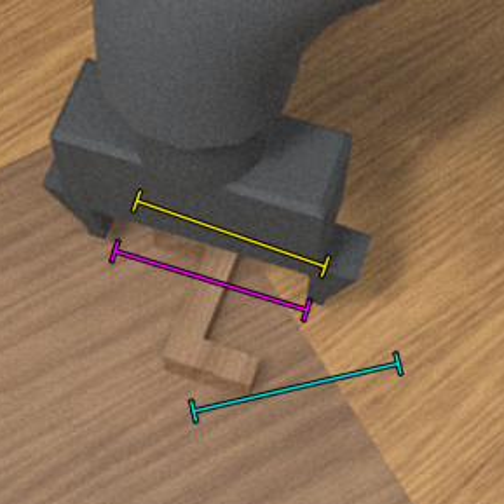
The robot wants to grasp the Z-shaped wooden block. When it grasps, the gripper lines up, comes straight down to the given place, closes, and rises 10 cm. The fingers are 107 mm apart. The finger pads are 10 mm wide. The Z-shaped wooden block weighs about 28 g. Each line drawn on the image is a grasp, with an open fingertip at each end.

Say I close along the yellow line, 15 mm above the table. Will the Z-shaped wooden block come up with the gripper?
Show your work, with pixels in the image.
Open fingertips: (136, 200) and (325, 266)
Way in: clear.
The fingers overlap it by 6 mm from their tips.
Width at the pads: 46 mm
Once gripped, the pads press on it head-on.
Weight: about 28 g
Center of mass: (205, 300), 41 mm horizontally from the middle of where it's gripped
The pads can hold that.
Answer: Yes.
